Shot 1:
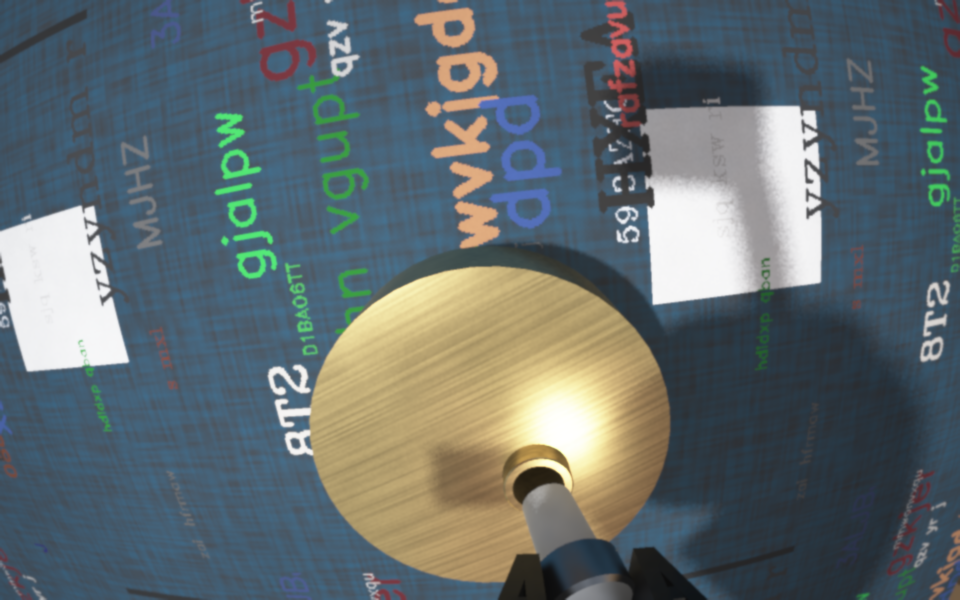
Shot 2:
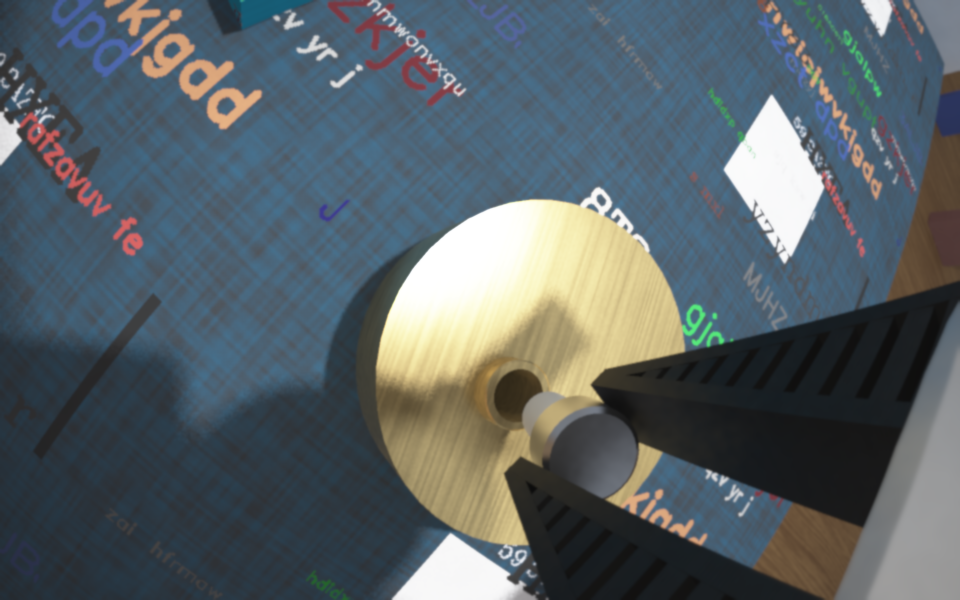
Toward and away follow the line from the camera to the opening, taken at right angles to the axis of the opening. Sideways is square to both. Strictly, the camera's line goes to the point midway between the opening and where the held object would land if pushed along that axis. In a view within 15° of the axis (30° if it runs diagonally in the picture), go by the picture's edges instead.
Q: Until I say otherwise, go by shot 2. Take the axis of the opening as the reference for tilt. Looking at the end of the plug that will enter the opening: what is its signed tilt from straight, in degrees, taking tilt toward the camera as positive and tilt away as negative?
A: -12°

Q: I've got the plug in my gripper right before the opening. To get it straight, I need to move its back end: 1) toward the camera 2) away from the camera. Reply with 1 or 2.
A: 2

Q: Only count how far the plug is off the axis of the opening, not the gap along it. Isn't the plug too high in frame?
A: No

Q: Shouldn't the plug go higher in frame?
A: Yes

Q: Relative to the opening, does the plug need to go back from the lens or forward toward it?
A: Forward toward the lens, 2.8 mm.

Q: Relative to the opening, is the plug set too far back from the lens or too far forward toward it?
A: Too far back from the lens, 2.8 mm.

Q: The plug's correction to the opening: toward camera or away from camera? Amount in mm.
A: Toward camera, 2.8 mm.

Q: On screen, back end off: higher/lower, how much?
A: Lower, 7°

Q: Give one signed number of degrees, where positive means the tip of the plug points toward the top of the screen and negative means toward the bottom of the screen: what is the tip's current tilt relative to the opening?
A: 7

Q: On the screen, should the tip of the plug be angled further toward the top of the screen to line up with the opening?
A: No
